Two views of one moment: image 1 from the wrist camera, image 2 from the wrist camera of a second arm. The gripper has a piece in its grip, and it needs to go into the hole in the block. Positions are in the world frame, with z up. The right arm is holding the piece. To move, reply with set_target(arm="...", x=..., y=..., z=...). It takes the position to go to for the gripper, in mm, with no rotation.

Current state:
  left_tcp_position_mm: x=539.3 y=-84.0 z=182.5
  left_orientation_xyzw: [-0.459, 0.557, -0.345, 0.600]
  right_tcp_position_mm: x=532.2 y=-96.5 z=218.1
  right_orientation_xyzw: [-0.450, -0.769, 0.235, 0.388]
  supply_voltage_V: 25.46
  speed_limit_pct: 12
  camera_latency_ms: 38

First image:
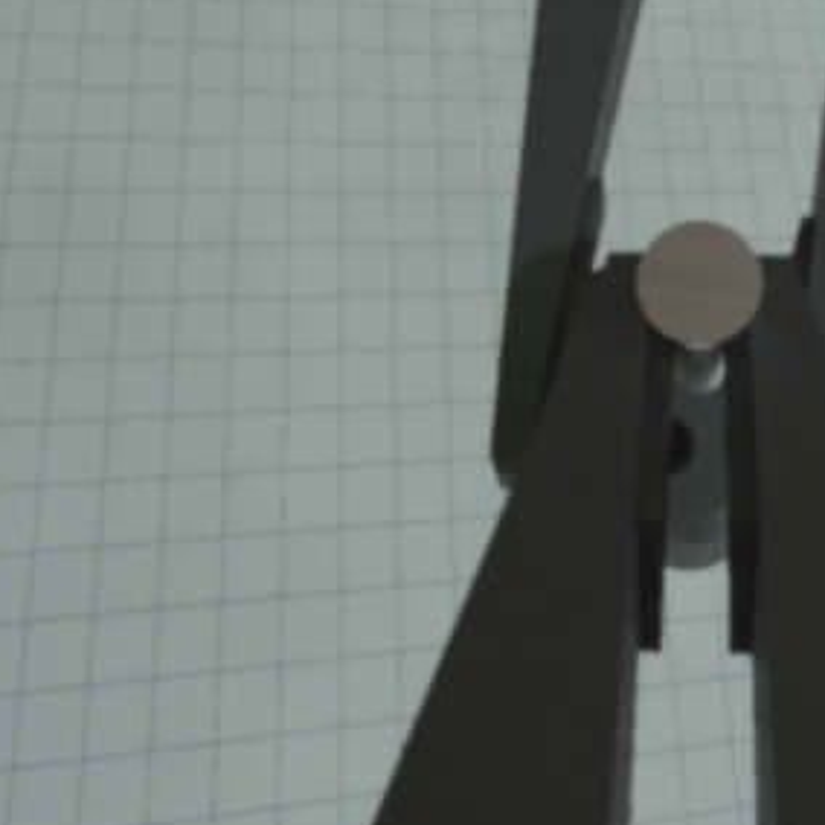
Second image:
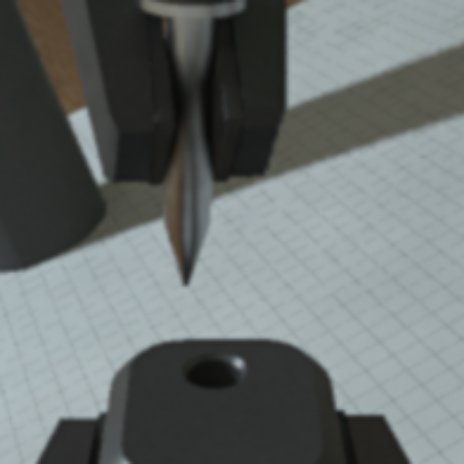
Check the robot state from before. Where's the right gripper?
x=532.2 y=-96.5 z=218.1

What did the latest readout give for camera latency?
38 ms

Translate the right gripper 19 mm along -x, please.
set_target(arm="right", x=513.2, y=-96.5, z=218.1)
